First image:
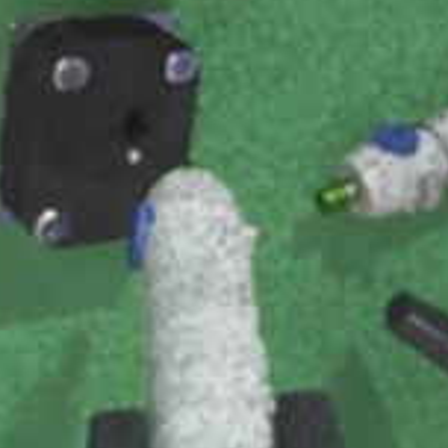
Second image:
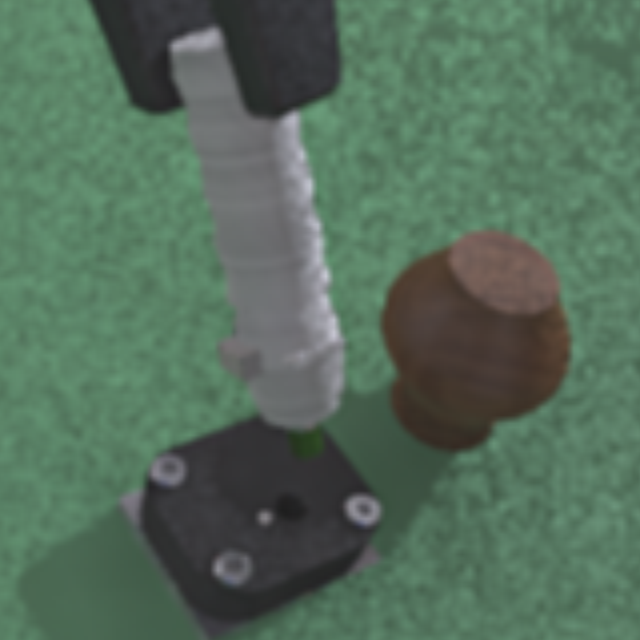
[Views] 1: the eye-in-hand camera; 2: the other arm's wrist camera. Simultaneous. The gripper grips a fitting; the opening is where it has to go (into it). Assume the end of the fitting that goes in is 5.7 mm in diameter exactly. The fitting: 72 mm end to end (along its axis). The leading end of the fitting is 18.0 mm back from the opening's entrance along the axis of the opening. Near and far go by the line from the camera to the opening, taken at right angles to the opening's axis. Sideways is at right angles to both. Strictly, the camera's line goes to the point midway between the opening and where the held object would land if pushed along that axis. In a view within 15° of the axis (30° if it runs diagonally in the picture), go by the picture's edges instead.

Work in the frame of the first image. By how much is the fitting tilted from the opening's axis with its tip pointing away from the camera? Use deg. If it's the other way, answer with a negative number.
19

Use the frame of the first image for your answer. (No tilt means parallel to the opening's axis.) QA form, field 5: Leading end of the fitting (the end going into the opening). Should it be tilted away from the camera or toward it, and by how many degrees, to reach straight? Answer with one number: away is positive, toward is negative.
-19°

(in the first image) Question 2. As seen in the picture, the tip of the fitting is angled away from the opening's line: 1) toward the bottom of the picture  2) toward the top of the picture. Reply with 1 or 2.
2

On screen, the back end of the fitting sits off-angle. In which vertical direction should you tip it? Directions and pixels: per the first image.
Up

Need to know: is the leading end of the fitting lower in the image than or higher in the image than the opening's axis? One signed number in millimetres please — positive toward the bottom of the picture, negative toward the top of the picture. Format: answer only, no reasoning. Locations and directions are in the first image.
1.6

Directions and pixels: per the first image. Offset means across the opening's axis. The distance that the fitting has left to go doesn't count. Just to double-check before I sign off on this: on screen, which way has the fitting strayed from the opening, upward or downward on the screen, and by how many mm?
Downward, 1.6 mm
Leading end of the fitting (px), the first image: (185,173)
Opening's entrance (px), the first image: (137,125)
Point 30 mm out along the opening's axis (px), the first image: (229,195)
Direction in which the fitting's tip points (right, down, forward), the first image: [-0.03, -0.35, 0.94]
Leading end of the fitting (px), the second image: (307,449)
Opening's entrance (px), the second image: (291,507)
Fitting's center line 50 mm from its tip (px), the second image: (254,174)
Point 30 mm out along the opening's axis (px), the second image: (334,406)
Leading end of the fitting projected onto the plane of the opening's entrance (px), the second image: (282,507)
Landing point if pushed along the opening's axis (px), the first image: (133,133)
